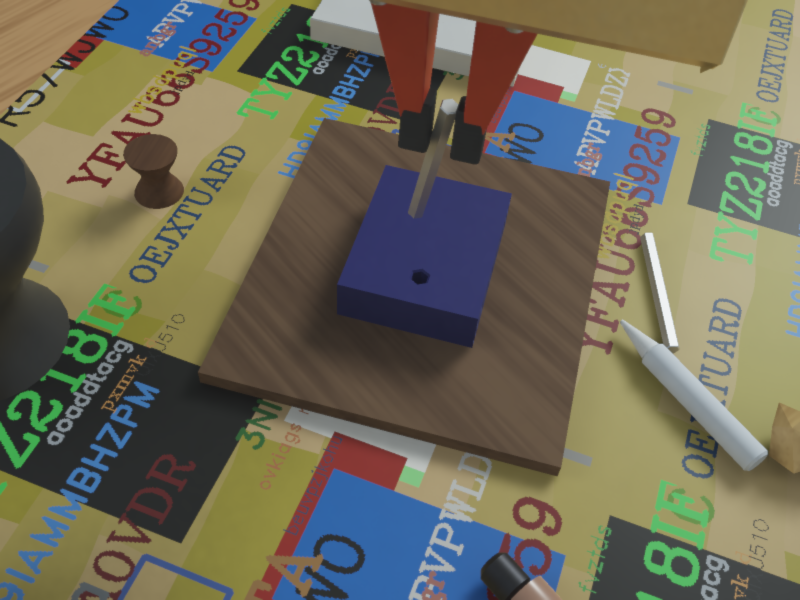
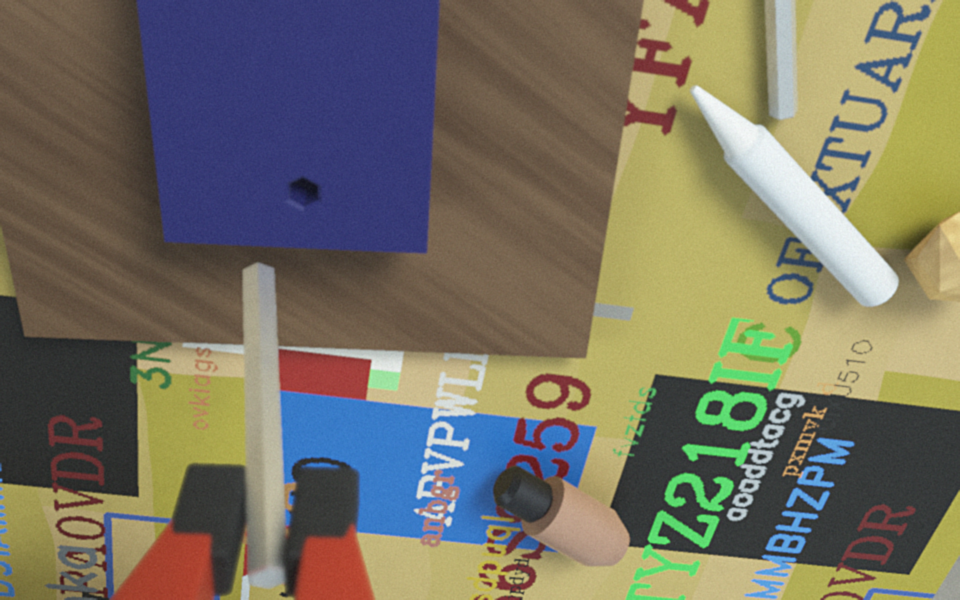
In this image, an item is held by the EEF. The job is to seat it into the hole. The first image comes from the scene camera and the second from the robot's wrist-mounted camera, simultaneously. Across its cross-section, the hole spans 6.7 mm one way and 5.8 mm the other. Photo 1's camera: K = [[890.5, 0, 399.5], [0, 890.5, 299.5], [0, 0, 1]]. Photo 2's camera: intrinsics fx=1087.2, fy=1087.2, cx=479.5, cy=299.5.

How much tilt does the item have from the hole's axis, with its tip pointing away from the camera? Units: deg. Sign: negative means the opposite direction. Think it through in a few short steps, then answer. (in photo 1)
If it were straight, the item would be seen about 44° from end-on
It's seen about 33° from end-on
Its back end leans 44 - 33 = 11° toward the camera, so its tip points away from the camera
So: 11

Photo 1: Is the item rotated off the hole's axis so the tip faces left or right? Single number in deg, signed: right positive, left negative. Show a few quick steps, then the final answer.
Tip at (415, 212)
50 mm back along its center line: (443, 126)
If it were straight, that would be at (427, 99)
The difference has a component of 19.0 px right
At about 3.29 px/mm, that's 19.0 / 3.29 = 5.8 mm
Its back end leans asin(5.8 / 50) = 7° that way, so its tip points left
So: -7

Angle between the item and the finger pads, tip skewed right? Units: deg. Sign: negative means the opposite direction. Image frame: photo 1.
-8

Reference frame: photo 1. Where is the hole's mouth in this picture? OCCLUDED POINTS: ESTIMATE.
(419, 276)

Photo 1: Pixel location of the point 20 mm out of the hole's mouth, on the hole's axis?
(423, 241)

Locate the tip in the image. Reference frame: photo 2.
(258, 273)

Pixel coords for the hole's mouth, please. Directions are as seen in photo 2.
(303, 193)

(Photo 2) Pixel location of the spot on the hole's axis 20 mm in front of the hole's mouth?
(291, 247)

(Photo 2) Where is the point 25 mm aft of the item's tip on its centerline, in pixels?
(262, 383)

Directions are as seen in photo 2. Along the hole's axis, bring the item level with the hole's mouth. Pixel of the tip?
(281, 184)

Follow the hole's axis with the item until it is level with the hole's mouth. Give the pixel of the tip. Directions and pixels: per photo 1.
(410, 270)

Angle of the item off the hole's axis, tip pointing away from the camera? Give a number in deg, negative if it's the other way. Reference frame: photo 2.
-8

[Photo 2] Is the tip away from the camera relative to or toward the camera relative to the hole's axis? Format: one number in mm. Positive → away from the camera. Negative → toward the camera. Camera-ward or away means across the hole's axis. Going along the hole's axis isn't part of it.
-0.9
